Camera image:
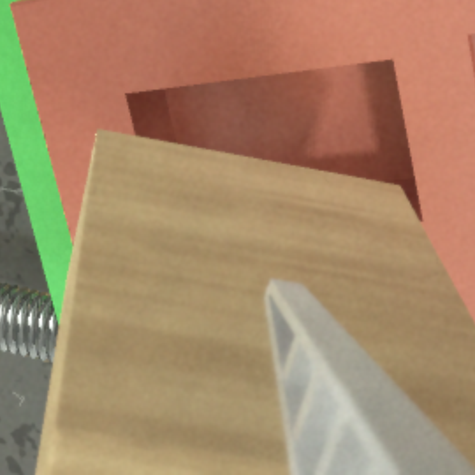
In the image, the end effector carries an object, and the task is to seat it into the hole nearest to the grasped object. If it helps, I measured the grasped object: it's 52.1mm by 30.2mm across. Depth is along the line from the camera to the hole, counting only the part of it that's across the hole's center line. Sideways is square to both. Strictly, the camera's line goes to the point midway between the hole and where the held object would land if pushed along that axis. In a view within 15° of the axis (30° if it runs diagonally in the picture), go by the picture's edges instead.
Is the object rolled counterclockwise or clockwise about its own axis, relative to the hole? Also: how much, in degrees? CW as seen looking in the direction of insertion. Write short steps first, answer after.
Across its leading end, its midline runs from (84, 205) to (370, 256)
Matched to the hole, that would run from (88, 262) to (374, 199)
So it's rolled about 27° clockwise
Answer: clockwise, 27 deg
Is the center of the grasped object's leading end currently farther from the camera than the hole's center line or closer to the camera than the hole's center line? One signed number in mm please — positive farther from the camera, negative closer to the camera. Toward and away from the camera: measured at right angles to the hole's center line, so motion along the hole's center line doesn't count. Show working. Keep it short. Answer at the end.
Leading end at (228, 231), hole at (266, 154)
Gap along the axis ≈ 20.1 mm
Pushed straight in, it lands at (255, 184)
Its miss has a component of 31.2 px farther from the camera
Scale that way ≈ 4.59 px/mm
Offset = 31.2 / 4.59 = 6.8 mm
Answer: 6.8
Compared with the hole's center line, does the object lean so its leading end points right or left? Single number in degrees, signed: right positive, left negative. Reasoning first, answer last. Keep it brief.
Leading end at (228, 231)
30 mm back along its center line: (247, 354)
If it were straight, that would be at (172, 329)
The difference has a component of 78.0 px right
At about 7.38 px/mm, that's 78.0 / 7.38 = 10.6 mm
Its rear end leans asin(10.6 / 30) = 21° that way, so its leading end points left
Answer: -21
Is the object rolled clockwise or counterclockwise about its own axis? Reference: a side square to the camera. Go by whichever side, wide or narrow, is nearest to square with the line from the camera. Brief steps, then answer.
Across its leading end, its midline runs from (84, 205) to (370, 256)
Square to the camera, that would run from (84, 250) to (376, 211)
So it's rolled about 21° clockwise
Answer: clockwise
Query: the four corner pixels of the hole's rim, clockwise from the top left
(125, 93), (393, 59), (423, 221), (159, 234)
